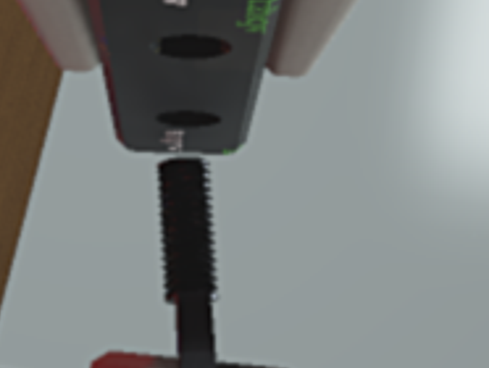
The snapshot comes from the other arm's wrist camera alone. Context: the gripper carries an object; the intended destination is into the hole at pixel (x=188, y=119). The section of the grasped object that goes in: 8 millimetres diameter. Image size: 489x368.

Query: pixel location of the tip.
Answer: (183, 163)
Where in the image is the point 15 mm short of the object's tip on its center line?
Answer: (189, 266)
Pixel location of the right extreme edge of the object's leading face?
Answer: (209, 161)
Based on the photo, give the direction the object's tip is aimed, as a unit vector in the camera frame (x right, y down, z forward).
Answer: [-0.04, -0.92, 0.40]
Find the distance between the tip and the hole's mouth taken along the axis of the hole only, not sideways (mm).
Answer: 2.8
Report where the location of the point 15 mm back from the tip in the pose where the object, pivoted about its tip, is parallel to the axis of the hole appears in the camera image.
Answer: (180, 267)
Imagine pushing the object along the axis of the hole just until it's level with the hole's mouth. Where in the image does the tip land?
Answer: (183, 144)
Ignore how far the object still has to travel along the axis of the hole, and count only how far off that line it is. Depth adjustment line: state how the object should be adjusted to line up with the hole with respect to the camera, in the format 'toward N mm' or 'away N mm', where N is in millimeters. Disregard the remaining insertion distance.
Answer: toward 15.1 mm
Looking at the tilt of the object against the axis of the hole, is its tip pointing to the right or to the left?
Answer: Left
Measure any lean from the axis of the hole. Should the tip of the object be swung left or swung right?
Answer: It should be swung right.
